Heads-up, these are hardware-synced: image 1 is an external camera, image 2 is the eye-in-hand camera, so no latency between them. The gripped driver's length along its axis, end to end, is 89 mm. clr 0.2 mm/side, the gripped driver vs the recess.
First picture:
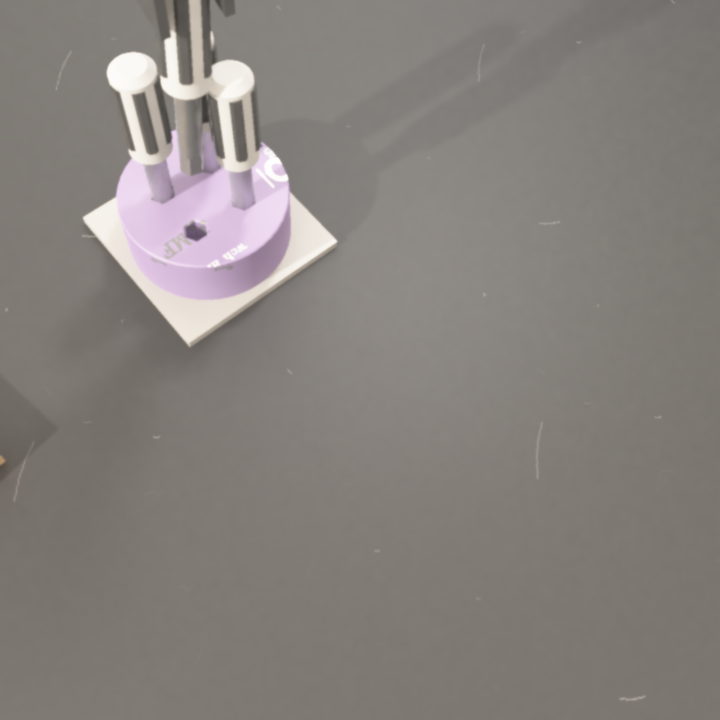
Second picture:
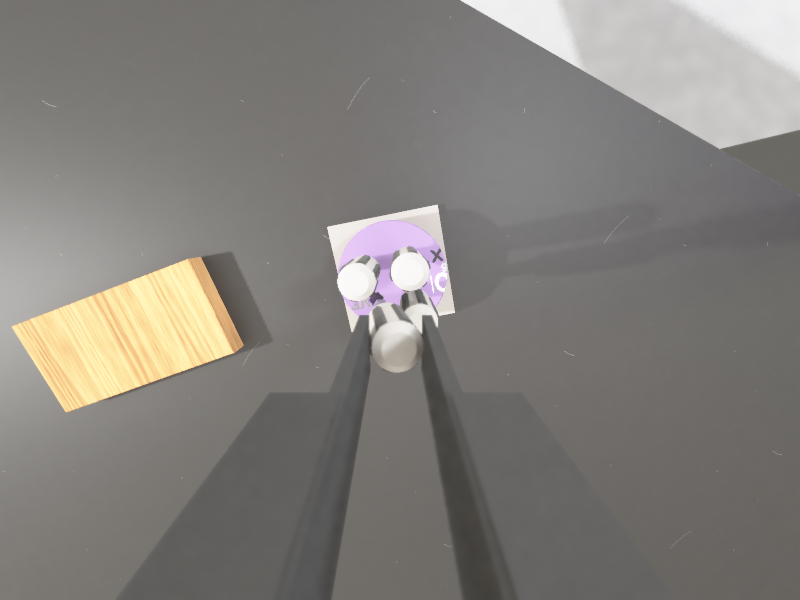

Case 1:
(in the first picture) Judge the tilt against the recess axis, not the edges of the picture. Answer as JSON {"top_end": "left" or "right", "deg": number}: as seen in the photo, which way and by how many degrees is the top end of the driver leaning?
{"top_end": "right", "deg": 5}
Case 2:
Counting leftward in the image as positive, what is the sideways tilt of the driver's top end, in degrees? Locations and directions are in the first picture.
-5°
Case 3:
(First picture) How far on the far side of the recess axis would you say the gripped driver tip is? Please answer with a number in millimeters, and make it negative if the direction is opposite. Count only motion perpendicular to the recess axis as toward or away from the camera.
5
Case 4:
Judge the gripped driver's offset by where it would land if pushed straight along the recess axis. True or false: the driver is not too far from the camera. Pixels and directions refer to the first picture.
False
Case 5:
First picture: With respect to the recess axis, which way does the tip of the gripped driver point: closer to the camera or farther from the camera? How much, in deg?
Closer, 6°
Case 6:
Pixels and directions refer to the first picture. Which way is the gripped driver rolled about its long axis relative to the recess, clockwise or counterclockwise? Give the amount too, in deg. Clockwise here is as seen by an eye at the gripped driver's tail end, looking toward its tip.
Clockwise, 11°
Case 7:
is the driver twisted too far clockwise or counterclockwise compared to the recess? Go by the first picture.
clockwise
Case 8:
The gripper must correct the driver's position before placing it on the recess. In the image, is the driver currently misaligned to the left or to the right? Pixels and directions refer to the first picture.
To the right
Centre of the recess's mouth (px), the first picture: [195, 230]
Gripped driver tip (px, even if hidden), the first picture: [192, 168]
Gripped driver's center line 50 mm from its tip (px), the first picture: [185, 66]
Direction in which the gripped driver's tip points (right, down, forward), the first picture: [-0.10, 0.53, 0.84]
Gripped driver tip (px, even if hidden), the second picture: [380, 306]
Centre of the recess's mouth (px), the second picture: [376, 299]
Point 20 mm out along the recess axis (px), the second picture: [374, 306]
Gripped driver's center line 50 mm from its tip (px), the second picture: [388, 324]
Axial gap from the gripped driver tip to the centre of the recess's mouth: 36 mm
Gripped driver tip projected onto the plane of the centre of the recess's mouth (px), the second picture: [383, 294]
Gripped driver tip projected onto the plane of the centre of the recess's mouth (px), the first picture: [202, 220]
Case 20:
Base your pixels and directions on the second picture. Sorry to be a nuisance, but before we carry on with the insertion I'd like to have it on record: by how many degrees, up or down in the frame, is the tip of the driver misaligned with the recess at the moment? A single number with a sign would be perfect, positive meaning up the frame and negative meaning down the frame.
-4°
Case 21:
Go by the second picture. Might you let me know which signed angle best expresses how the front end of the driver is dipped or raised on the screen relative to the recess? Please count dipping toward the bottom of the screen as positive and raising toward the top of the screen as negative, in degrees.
+4°
